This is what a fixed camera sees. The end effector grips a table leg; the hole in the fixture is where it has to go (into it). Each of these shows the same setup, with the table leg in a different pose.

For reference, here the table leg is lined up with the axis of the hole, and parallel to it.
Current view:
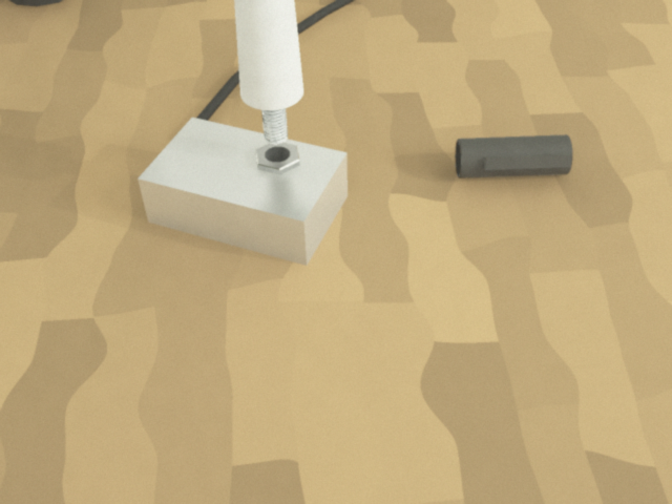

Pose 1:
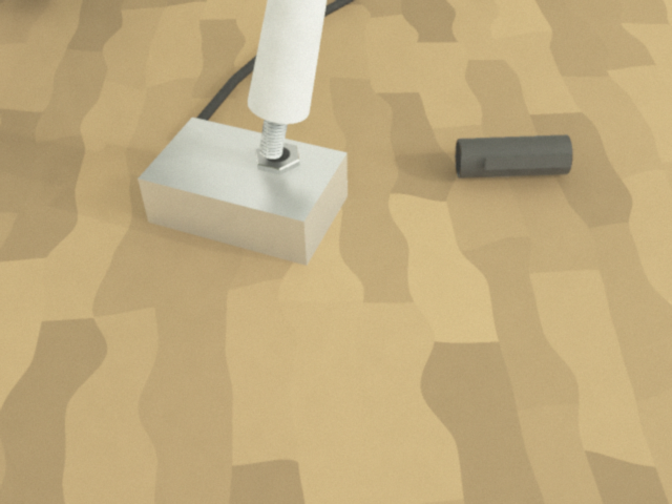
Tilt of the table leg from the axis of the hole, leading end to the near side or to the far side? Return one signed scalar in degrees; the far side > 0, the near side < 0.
-3

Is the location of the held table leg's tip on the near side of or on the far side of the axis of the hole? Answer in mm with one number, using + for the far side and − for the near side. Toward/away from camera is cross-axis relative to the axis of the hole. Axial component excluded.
-2.6

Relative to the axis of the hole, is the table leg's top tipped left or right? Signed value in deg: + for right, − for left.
13
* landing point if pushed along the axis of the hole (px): (270, 158)
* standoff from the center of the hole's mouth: 3.2 mm
